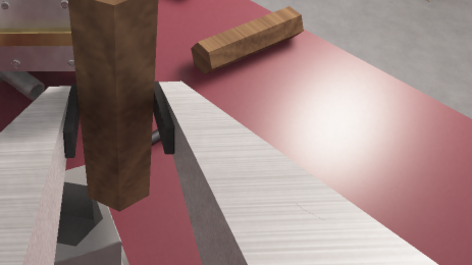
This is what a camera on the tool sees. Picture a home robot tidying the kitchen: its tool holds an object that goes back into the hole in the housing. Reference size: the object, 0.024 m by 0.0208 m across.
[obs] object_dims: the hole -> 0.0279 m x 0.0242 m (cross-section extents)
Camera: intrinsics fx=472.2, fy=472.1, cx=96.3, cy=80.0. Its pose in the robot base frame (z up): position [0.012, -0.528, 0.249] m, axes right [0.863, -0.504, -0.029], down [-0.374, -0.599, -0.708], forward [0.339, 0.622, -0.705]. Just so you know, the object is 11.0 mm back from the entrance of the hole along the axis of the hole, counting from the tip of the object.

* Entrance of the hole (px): [65, 211]
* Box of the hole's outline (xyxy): [29, 181, 101, 245]
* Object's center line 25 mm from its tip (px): [116, 134]
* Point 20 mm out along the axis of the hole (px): [60, 180]

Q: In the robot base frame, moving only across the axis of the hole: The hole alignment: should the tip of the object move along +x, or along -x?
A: -x

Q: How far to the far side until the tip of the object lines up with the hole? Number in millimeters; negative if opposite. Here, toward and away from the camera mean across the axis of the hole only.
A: -3.6

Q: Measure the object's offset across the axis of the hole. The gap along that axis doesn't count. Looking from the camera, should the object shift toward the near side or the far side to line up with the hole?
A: Near side
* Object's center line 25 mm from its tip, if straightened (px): [118, 137]

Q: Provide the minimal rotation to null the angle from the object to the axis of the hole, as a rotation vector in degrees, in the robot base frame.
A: [3, 0, 0]
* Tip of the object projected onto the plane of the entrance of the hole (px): [117, 198]
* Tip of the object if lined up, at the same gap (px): [62, 195]

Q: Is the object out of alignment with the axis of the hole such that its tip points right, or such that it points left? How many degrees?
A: 1 deg right

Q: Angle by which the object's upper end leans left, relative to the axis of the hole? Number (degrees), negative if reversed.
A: +1

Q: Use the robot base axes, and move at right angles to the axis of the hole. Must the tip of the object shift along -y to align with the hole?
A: No

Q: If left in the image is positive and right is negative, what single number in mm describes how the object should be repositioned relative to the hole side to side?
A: +19.4 mm

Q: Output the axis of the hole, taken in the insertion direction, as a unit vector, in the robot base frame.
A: [0.00, 0.00, -1.00]

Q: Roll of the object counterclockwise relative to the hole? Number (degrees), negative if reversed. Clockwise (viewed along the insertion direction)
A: -17

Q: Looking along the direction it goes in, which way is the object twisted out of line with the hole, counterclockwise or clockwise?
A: It's twisted 17° clockwise out of line.
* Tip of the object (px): [117, 181]

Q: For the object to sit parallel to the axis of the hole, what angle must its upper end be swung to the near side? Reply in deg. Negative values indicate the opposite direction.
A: +3

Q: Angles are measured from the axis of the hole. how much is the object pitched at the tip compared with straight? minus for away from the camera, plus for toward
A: +3°
